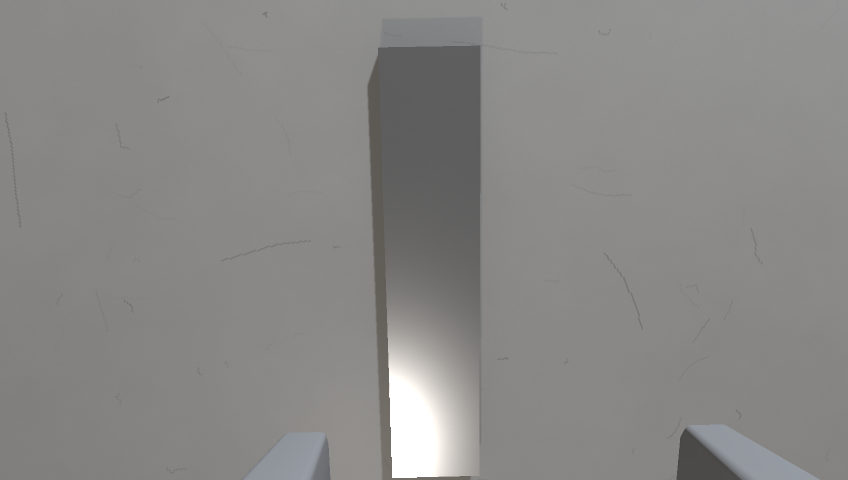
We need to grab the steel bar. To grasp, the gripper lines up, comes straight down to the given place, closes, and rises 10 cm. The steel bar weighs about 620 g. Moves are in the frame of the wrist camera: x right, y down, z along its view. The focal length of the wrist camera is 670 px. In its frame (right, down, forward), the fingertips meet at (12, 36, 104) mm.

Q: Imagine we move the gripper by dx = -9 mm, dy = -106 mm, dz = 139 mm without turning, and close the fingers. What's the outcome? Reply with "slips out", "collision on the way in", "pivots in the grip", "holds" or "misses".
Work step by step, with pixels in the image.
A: Open fingertips: (360, 49) and (509, 47)
Their height above the table: 4 mm
Way in: clear.
The fingers overlap it by 9 mm from their tips.
Width at the pads: 35 mm
Once gripped, the pads press on it head-on.
Weight: about 620 g
Center of mass: (432, 274), 83 mm horizontally from the middle of where it's gripped
That's more twist than the pads can resist.
Answer: pivots in the grip
